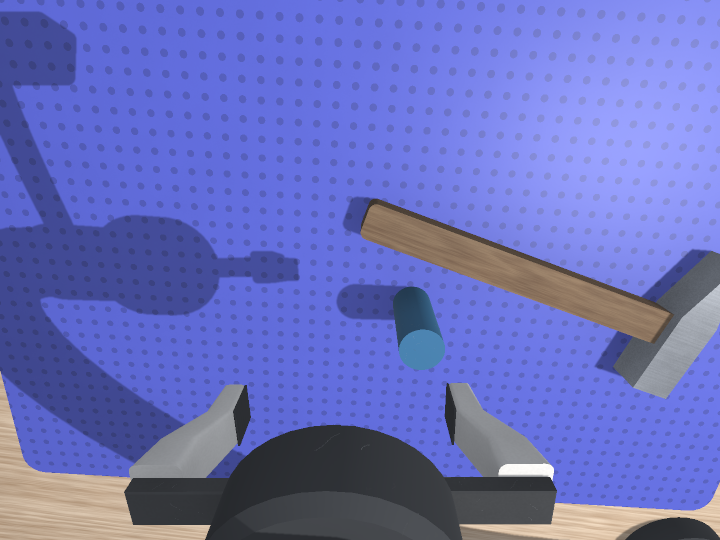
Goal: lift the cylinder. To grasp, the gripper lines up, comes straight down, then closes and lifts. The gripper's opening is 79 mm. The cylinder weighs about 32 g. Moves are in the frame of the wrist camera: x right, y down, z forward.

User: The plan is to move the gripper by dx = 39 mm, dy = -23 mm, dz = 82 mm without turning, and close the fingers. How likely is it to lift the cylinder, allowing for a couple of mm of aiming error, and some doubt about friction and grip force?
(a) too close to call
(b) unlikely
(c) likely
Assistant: a

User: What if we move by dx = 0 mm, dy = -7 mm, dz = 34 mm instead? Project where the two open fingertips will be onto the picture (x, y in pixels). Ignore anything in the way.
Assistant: [266, 366] and [431, 364]

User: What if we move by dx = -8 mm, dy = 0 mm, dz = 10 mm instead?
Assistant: [237, 394] and [423, 392]

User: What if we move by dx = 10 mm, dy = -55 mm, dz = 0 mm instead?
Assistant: [273, 265] and [469, 262]

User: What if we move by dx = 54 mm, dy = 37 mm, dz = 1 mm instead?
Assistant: [381, 490] and [577, 490]

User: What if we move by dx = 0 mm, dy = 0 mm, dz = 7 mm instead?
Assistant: [253, 396] and [442, 394]

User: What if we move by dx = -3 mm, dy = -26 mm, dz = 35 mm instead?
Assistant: [260, 325] and [424, 323]

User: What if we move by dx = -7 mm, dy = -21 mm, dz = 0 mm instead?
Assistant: [232, 349] and [428, 347]

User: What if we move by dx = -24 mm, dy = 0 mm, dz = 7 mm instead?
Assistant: [196, 396] and [384, 394]
